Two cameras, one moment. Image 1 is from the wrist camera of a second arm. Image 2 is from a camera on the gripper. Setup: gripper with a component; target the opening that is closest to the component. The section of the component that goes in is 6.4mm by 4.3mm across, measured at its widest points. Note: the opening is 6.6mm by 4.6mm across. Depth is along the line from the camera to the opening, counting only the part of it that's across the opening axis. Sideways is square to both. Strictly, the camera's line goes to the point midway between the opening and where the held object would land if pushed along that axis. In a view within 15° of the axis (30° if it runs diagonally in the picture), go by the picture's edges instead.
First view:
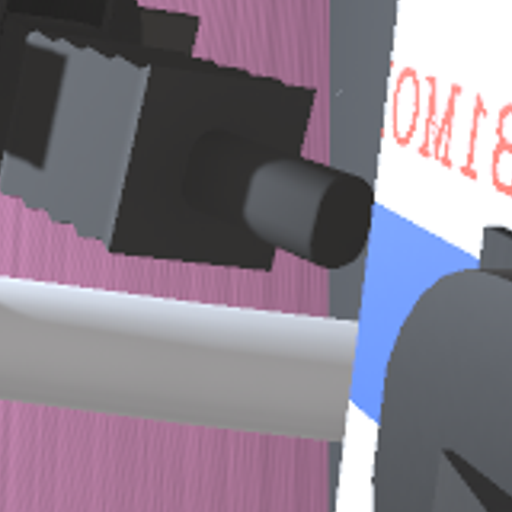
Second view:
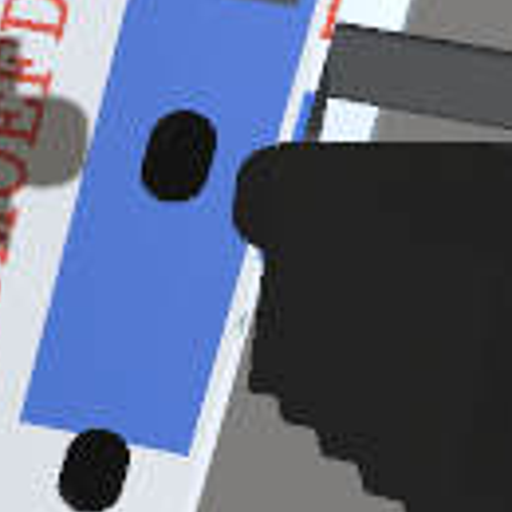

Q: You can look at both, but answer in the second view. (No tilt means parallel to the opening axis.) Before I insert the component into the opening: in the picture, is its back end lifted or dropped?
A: Dropped
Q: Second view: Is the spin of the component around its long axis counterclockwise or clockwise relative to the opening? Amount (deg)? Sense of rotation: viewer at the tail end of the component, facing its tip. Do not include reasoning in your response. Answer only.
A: counterclockwise, 8.9°
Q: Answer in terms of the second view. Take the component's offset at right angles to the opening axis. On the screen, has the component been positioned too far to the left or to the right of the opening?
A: It has been positioned too far to the right.
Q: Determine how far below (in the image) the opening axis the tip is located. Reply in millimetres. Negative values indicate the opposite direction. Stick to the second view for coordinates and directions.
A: -0.5
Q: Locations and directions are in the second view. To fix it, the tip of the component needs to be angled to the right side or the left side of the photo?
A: It needs to be angled to the right side.
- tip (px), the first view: (343, 223)
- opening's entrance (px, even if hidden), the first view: (489, 297)
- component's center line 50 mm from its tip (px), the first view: (39, 102)
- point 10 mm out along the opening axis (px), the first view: (418, 255)
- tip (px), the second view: (266, 194)
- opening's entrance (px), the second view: (178, 157)
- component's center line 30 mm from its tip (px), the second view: (496, 334)
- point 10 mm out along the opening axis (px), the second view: (200, 185)
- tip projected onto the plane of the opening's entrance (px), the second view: (227, 152)
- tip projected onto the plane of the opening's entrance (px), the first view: (438, 281)
